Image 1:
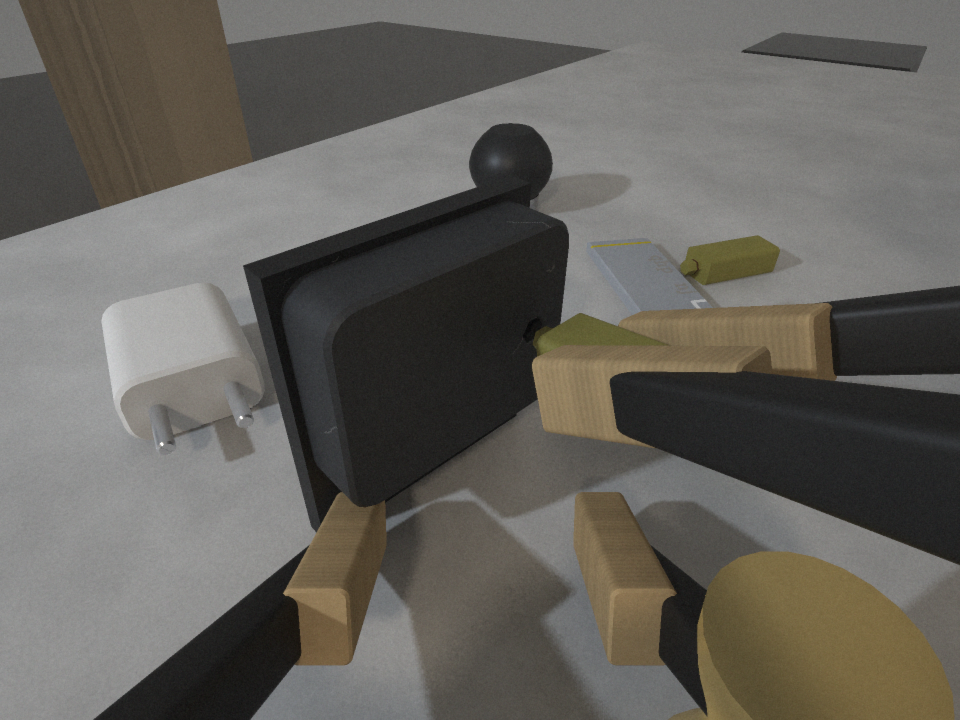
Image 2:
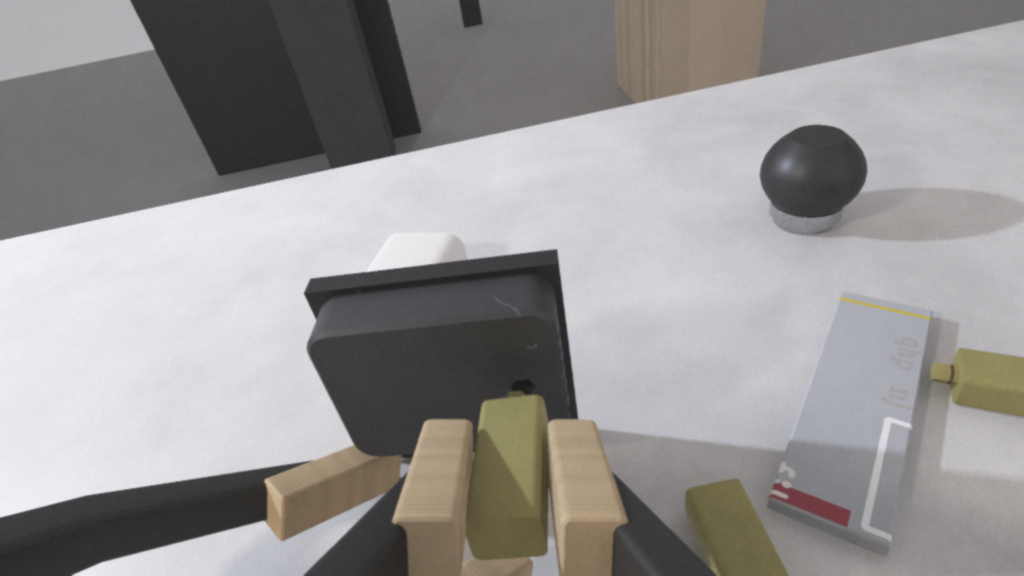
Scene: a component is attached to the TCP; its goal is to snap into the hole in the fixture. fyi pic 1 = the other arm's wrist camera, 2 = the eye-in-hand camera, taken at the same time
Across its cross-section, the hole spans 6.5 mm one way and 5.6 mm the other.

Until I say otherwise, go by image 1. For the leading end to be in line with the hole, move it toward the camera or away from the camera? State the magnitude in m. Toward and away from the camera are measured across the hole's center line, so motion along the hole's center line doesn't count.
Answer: 0.001 m away
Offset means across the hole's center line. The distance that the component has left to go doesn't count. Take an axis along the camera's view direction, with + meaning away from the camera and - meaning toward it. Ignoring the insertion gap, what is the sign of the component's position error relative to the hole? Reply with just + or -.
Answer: -
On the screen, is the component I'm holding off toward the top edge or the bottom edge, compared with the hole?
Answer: bottom
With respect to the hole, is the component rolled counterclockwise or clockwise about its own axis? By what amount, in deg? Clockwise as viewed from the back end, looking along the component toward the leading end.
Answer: 3° counterclockwise
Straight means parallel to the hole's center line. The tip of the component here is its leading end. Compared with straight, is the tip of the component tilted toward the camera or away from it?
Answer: The tip is tilted 7° away from the camera.
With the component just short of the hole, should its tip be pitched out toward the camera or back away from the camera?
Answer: Out toward the camera
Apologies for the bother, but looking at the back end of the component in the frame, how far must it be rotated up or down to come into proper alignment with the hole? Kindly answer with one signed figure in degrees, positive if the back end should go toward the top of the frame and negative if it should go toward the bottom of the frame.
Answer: -5°
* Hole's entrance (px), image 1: (533, 330)
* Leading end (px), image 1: (541, 338)
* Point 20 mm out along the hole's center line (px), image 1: (606, 371)
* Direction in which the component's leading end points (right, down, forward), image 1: [-0.66, -0.34, 0.68]
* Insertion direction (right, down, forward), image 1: [-0.69, -0.44, 0.58]
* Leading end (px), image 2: (517, 399)
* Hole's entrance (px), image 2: (523, 388)
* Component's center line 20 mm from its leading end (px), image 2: (512, 461)
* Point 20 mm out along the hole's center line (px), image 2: (523, 456)
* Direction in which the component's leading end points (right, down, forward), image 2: [0.06, -0.50, 0.86]
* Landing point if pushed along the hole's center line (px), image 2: (517, 388)
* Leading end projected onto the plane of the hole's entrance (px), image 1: (529, 331)
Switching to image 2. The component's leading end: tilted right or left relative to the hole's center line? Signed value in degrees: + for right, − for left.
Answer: 3
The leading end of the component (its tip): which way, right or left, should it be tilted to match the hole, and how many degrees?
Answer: Left, 3°
